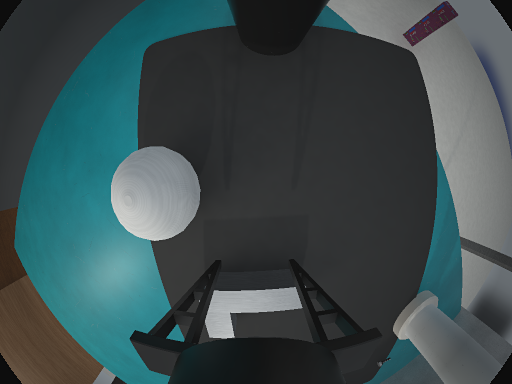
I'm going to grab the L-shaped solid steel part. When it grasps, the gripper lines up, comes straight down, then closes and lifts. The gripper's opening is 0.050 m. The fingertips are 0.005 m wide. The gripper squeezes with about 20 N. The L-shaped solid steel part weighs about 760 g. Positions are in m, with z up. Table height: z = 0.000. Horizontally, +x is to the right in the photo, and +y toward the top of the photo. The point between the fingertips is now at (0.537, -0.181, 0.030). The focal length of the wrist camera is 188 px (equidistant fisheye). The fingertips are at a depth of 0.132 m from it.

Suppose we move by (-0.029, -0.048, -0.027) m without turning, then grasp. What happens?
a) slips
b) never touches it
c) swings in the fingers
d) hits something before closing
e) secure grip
d
